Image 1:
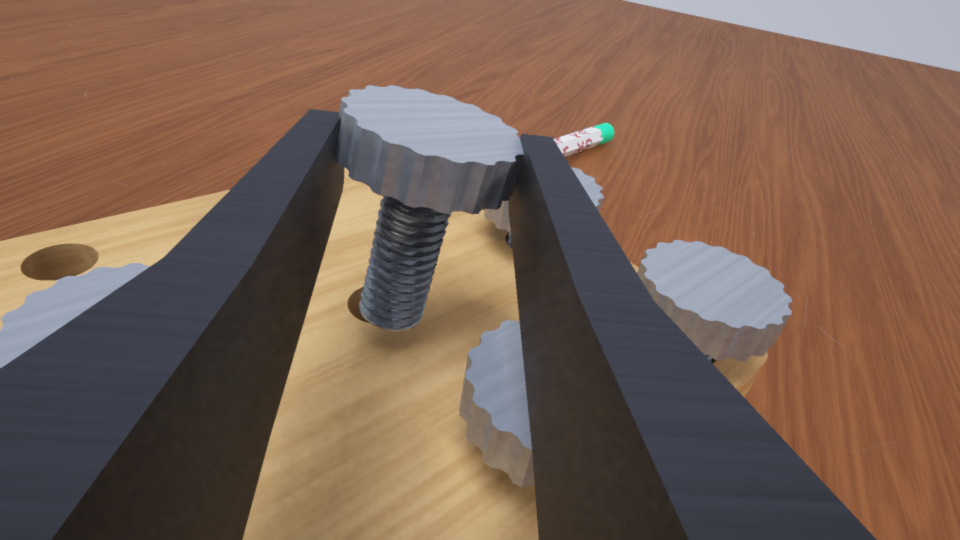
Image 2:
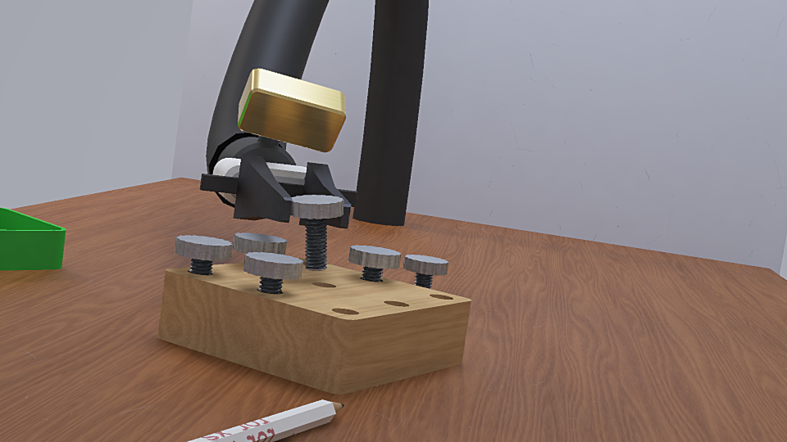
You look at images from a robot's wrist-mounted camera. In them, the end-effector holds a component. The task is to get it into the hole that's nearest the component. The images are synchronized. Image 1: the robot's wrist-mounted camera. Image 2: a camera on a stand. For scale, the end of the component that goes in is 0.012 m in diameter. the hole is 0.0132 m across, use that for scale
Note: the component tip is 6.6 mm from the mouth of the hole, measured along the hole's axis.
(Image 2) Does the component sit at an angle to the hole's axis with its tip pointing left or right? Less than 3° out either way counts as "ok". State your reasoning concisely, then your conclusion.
Tip at (316, 268)
30 mm back along its center line: (316, 213)
If it were straight, that would be at (323, 213)
The difference has a component of 7.1 px left
At about 1.89 px/mm, that's 7.1 / 1.89 = 3.8 mm
Its top leans asin(3.8 / 30) = 7° that way, so its tip points right
=> Right
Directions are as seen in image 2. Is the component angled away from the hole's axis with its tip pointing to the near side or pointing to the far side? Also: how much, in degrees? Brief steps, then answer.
If it were straight, the component would be seen about 81° from end-on
It's seen about 77° from end-on
Its top leans 81 - 77 = 4° to the near side, so its tip points to the far side
=> 4° to the far side
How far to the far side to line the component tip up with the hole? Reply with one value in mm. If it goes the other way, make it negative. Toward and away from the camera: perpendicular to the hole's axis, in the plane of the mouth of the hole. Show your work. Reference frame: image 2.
Image 2: tip at (316, 268), hole at (324, 285)
Image 1: tip at (390, 312), hole at (380, 303)
Let g be the gap along the axis, d the offset away from image 2's camera, and s the offset to the right in image 2
s ≈ -5.4 mm
In image 2 it looks 8.1 mm out along the axis: 0.98 g + 0.17 d = 8.1
In image 1 it looks -1.5 mm out along the axis: 0.78 g - 0.59 d + 0.21 s = -1.5
Solving: g = 6.6 mm, d = 9.4 mm
=> -9.4
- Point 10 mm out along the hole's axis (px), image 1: (381, 263)
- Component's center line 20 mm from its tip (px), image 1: (413, 219)
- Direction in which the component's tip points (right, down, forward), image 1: [-0.27, 0.81, 0.52]
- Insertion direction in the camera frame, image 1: [-0.13, 0.81, 0.57]
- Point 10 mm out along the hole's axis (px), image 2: (326, 266)
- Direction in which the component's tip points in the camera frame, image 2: [-0.02, 0.98, 0.19]
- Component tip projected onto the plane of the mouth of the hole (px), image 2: (314, 280)
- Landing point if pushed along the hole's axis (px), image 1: (388, 338)
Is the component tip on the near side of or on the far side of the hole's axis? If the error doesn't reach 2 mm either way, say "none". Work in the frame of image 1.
Near side
